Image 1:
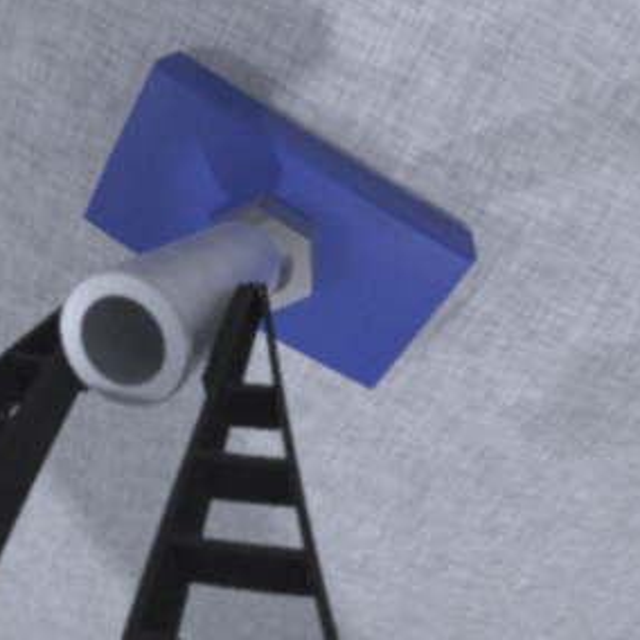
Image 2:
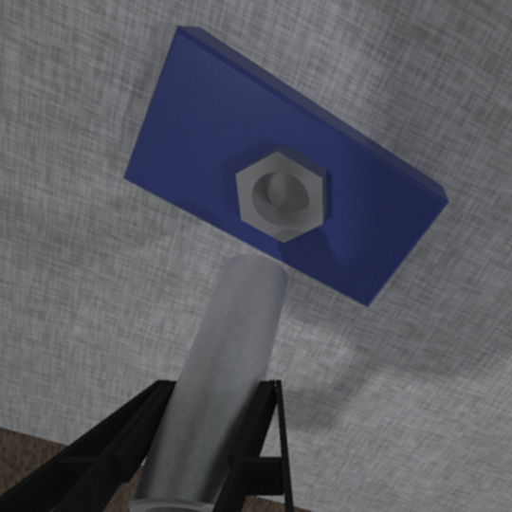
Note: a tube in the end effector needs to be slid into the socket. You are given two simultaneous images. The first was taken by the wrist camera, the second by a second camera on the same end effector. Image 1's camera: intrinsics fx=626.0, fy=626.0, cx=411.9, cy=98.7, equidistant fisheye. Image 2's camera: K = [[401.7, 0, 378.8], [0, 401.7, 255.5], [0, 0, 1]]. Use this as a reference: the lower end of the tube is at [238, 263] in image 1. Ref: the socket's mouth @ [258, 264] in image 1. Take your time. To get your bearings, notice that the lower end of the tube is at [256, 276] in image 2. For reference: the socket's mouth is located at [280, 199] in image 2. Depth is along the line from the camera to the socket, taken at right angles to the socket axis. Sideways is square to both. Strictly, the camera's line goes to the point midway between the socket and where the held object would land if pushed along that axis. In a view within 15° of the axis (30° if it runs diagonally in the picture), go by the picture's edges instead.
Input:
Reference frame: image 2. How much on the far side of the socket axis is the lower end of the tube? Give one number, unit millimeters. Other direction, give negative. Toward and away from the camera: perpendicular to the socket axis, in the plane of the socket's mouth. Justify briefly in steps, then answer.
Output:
Image 2: tip at [256, 276], socket at [280, 199]
Image 1: tip at [238, 263], socket at [258, 264]
Let g be the gap along the axis, d the offset away from image 2's camera, and s the offset to the right in image 2
s ≈ 5.6 mm
In image 2 it looks 25.4 mm out along the axis: 0.41 g + 0.91 d - 0.04 s = 25.4
In image 1 it looks 2.2 mm out along the axis: 0.51 g - 0.86 d - 0.07 s = 2.2
Solving: g = 29.9 mm, d = 14.7 mm
=> 14.7
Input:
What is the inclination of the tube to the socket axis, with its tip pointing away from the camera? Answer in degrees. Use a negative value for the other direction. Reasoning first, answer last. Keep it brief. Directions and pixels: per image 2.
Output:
If it were straight, the tube would be seen about 35° from end-on
It's seen about 51° from end-on
Its tail end leans 51 - 35 = 16° farther from the camera, so its tip points closer to the camera
=> -16
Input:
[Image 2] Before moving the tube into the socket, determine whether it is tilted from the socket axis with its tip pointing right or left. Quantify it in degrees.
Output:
left, 8°
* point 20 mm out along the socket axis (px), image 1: [241, 298]
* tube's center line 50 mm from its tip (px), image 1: [162, 314]
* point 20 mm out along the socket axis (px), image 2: [267, 220]
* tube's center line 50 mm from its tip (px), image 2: [206, 434]
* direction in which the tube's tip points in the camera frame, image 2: [0.02, -0.71, 0.70]
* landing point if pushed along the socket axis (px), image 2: [276, 237]
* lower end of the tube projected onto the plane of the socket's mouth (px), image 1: [264, 216]
